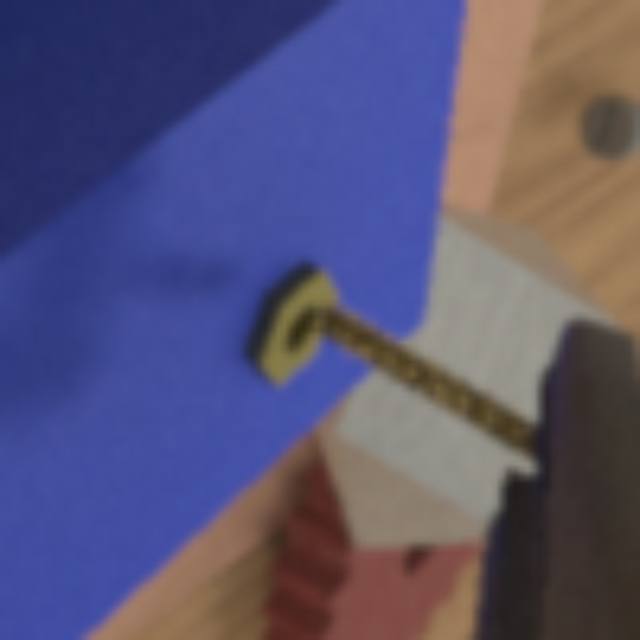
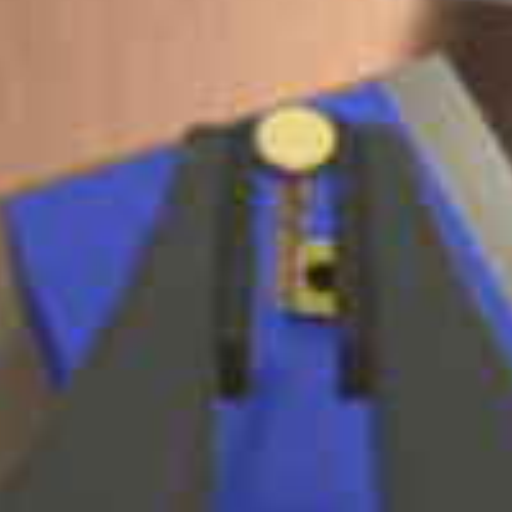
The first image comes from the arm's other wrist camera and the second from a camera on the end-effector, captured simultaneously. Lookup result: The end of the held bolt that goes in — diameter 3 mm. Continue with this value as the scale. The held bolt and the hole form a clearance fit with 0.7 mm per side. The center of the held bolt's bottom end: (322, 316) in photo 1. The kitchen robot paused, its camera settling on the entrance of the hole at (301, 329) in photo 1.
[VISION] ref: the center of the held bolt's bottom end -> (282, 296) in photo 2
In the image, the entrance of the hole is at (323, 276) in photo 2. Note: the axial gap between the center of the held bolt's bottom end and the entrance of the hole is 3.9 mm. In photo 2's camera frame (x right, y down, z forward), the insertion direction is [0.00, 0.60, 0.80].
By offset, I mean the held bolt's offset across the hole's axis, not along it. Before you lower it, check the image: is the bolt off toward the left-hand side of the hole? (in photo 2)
Yes

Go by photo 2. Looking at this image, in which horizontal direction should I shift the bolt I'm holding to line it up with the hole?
To the right.

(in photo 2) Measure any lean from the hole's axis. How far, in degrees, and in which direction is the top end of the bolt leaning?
3° to the right

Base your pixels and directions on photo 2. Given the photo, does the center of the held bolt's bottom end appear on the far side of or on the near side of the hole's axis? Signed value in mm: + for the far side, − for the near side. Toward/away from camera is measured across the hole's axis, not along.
-5.2

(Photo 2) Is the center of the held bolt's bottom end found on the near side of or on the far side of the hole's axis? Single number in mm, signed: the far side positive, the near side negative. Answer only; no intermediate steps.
-5.2
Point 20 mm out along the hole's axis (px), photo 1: (510, 442)
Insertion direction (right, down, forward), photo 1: [-0.84, -0.46, 0.29]
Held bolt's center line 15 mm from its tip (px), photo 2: (289, 207)
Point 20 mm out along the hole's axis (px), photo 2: (326, 158)
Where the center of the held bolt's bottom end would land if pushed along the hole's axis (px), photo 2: (282, 317)
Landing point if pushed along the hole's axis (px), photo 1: (282, 294)
